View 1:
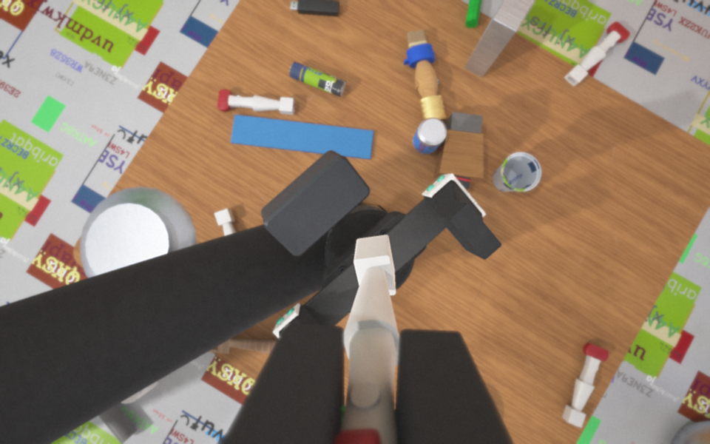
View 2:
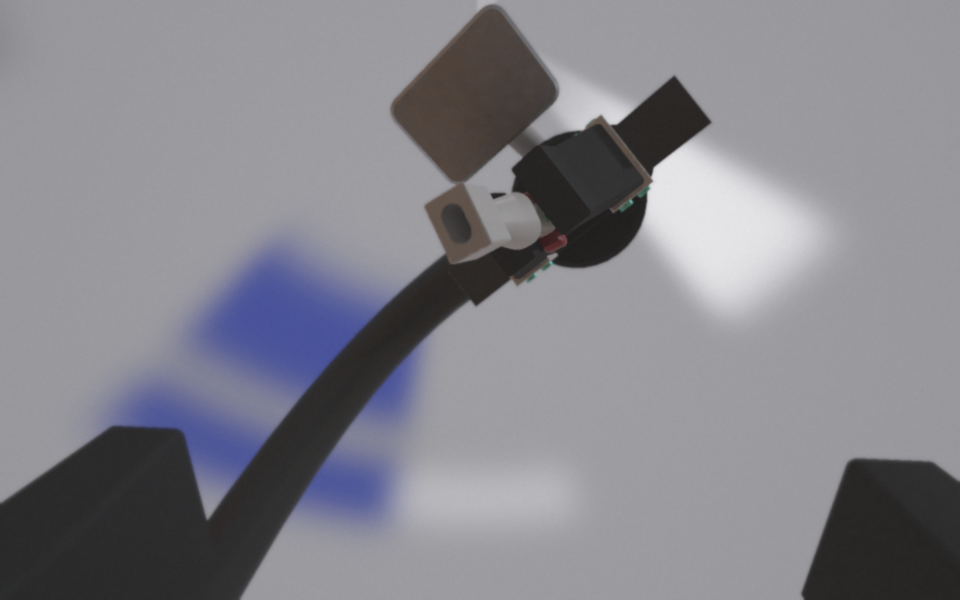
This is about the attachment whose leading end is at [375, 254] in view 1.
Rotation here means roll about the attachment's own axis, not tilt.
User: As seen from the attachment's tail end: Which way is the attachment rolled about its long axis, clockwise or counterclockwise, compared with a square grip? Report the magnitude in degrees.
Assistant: counterclockwise, 11 deg
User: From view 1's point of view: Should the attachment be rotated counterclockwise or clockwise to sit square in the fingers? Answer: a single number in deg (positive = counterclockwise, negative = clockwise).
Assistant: -11
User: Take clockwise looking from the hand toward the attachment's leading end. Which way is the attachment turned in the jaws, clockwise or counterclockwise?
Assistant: counterclockwise
